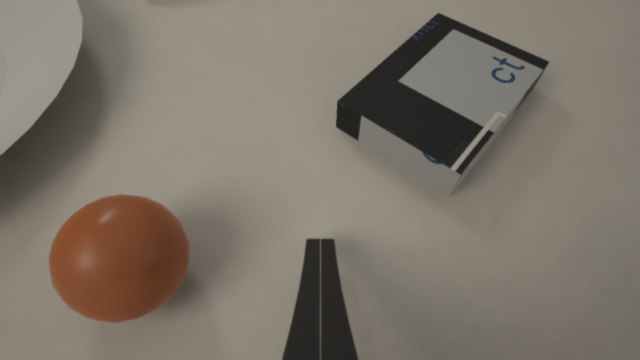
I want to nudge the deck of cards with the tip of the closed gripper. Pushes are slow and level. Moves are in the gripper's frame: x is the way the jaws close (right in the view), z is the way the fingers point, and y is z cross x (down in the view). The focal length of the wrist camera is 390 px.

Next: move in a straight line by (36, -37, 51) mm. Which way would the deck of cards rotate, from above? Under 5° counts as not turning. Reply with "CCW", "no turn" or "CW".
CW

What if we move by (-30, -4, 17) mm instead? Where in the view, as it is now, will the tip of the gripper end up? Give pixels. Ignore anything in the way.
(245, 213)
